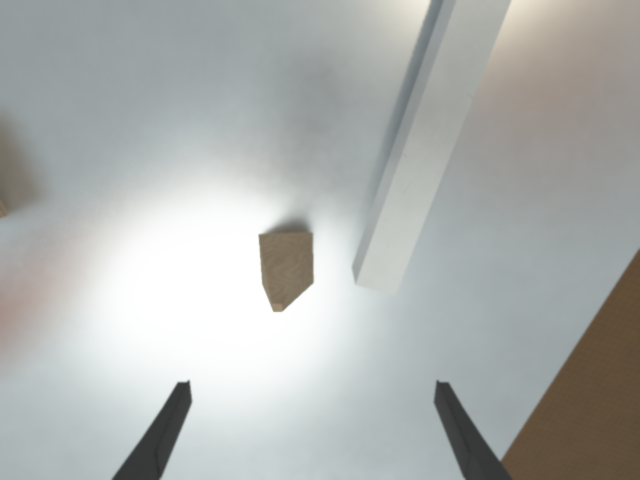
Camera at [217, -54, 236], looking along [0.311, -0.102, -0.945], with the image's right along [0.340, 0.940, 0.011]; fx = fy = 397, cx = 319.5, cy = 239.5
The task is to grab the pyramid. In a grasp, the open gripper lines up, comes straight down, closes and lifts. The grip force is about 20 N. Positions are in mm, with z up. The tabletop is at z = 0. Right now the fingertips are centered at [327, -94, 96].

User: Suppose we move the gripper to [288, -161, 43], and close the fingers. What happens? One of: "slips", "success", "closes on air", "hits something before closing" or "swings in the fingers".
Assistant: hits something before closing

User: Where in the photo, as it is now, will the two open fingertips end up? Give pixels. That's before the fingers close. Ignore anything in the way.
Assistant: [76, 304] and [269, 305]
